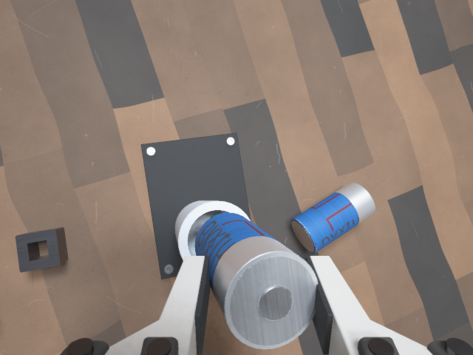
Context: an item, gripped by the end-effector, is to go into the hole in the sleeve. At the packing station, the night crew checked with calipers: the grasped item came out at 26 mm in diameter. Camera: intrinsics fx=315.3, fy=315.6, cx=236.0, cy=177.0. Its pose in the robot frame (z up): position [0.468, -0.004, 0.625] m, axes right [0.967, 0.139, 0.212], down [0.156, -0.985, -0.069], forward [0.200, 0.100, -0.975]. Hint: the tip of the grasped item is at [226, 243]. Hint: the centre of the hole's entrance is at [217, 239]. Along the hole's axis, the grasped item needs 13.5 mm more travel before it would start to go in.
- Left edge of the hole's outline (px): [187, 240]
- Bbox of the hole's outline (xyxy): [187, 210, 246, 270]
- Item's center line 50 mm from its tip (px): [274, 301]
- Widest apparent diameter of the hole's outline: 61 px
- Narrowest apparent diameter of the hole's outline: 58 px
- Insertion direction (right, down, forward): [-0.21, 0.07, 0.97]
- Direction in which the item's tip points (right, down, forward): [-0.27, -0.09, 0.96]
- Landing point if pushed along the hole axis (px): [221, 239]
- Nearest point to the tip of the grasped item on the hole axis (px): [222, 244]
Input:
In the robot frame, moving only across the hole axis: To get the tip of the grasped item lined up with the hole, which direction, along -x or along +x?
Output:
-x
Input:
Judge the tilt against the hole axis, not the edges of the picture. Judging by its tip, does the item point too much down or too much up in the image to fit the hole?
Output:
up
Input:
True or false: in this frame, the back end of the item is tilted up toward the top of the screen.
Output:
False
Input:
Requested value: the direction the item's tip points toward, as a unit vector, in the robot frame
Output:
[-0.09, 0.15, -0.99]
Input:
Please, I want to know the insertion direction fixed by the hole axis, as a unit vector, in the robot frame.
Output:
[0.00, 0.00, -1.00]
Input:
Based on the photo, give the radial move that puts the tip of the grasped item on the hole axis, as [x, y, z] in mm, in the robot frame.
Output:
[-1.5, -0.3, 0.0]
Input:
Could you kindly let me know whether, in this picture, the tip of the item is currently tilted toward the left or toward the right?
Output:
The tip is tilted toward the left.
